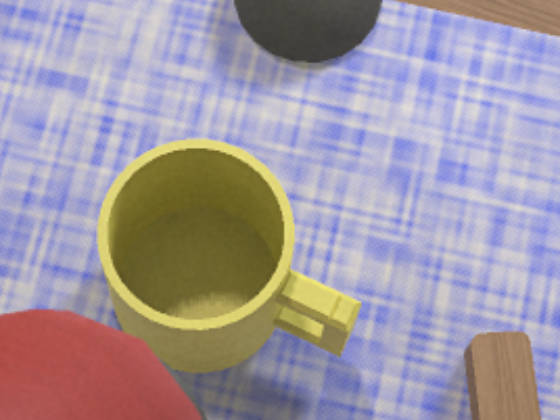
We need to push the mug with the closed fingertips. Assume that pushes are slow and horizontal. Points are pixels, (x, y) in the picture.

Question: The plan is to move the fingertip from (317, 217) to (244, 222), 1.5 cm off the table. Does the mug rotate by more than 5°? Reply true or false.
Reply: true
